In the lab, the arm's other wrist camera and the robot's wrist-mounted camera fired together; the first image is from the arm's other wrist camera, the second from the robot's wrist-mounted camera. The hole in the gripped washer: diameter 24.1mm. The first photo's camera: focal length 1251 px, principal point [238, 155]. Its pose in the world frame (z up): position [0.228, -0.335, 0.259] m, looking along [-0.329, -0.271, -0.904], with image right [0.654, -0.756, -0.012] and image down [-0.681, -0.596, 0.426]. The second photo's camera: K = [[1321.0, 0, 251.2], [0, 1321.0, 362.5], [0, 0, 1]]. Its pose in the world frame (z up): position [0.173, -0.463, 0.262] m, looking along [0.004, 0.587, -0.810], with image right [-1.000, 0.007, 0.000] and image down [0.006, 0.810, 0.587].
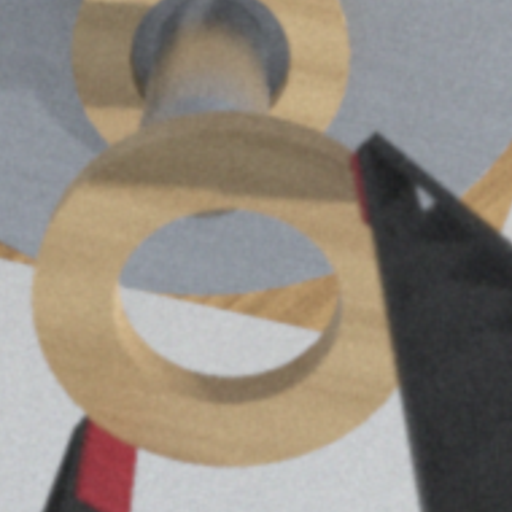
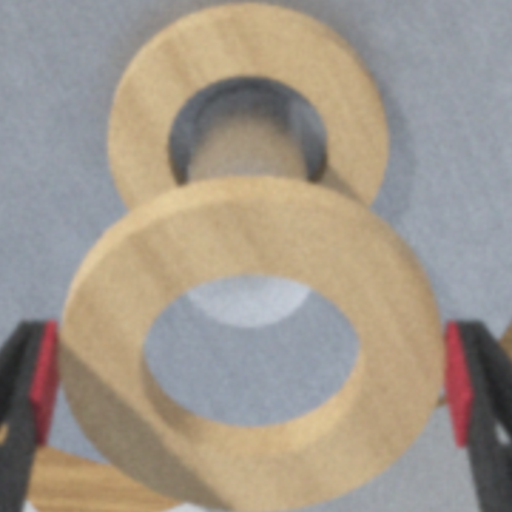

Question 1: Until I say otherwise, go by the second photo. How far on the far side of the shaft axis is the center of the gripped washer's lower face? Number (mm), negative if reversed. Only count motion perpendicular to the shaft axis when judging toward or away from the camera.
-5.6
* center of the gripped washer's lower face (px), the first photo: [229, 284]
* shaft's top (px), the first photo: [201, 158]
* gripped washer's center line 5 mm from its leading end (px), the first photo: [228, 309]
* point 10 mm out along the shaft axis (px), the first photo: [198, 195]
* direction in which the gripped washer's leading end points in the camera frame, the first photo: [0.01, -0.43, 0.90]
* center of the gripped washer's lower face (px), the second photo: [251, 341]
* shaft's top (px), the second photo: [247, 272]
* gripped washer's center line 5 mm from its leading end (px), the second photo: [251, 368]
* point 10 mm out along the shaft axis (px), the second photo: [247, 316]
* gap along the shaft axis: 23.3 mm
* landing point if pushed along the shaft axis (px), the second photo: [251, 234]
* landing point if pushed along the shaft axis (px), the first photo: [232, 188]
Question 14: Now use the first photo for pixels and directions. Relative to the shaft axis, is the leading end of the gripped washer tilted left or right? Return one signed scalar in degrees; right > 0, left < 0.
0
